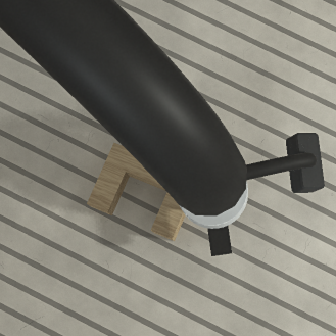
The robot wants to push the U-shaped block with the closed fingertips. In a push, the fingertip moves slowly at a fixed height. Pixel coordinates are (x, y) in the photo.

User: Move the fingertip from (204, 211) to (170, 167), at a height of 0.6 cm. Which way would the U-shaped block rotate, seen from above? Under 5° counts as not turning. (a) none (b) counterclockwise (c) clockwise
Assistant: b
